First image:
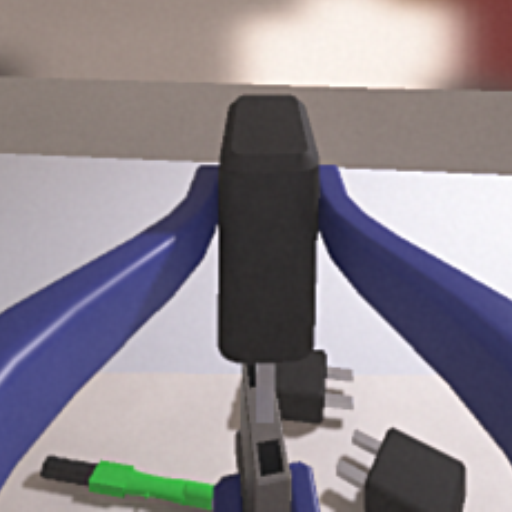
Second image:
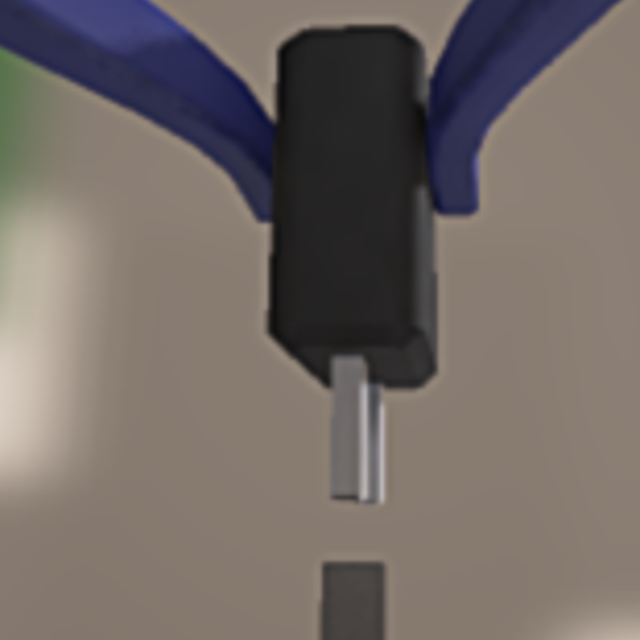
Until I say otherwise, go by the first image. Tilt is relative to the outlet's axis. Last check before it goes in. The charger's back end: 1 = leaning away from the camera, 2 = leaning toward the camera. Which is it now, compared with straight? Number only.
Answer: 2
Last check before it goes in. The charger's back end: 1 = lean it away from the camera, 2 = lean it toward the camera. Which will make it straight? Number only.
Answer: 1
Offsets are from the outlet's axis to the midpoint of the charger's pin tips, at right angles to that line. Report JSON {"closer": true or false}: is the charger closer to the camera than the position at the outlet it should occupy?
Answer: {"closer": false}
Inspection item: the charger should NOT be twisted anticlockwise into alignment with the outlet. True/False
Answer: False
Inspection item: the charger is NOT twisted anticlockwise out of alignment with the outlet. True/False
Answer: True
